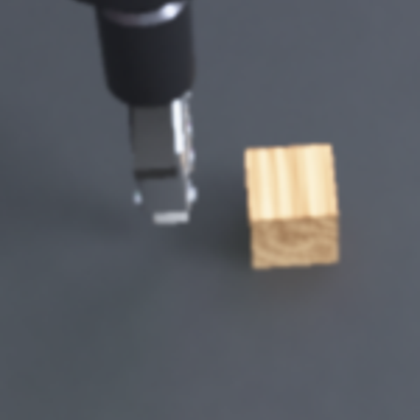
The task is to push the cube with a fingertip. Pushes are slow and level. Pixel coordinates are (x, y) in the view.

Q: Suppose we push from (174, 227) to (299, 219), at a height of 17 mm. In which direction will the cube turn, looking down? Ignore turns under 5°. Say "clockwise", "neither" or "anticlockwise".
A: anticlockwise

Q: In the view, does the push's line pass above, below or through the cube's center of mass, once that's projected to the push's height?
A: Below it

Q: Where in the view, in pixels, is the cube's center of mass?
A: (291, 206)

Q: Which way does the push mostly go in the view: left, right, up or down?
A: right
